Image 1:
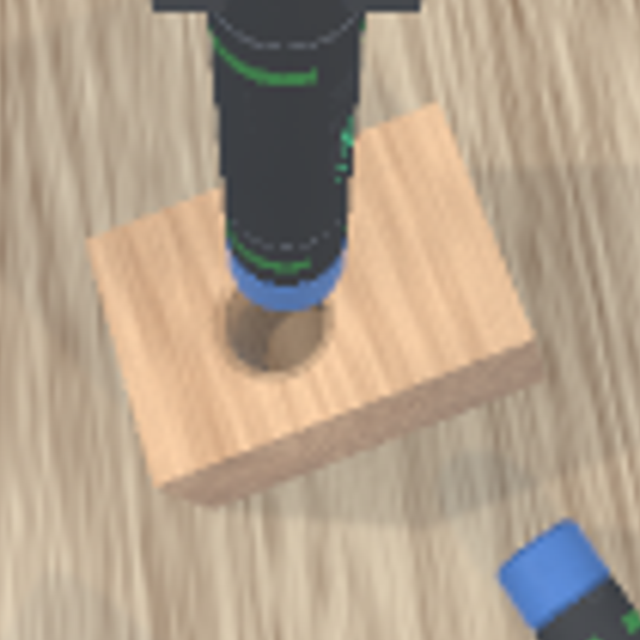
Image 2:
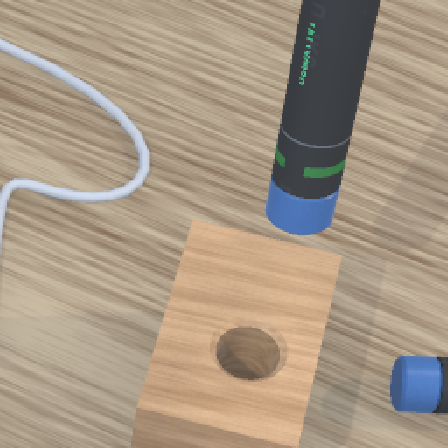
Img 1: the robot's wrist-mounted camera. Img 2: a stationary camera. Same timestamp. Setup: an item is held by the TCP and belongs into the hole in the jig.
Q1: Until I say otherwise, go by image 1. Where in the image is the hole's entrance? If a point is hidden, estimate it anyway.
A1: (273, 317)

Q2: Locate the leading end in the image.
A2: (286, 256)

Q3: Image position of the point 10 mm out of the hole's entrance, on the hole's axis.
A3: (261, 305)

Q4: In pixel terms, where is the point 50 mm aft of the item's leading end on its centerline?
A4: (286, 107)

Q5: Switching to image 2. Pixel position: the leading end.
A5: (298, 216)

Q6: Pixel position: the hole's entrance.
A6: (249, 348)

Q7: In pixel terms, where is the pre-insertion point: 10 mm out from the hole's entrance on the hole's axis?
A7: (254, 327)

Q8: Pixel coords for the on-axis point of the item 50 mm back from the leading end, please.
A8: (334, 34)

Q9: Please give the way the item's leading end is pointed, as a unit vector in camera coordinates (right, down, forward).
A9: [-0.05, 0.66, 0.75]

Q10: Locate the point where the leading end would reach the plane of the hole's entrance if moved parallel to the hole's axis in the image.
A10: (269, 323)

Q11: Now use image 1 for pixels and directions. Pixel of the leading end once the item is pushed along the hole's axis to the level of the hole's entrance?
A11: (335, 315)

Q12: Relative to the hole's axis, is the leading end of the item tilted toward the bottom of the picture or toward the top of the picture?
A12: down

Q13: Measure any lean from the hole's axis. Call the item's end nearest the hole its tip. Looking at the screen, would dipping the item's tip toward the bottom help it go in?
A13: No

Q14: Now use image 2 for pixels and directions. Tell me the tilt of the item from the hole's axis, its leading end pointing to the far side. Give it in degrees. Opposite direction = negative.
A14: -12

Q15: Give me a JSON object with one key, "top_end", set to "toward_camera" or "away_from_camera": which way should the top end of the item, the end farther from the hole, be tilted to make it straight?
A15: {"top_end": "toward_camera"}
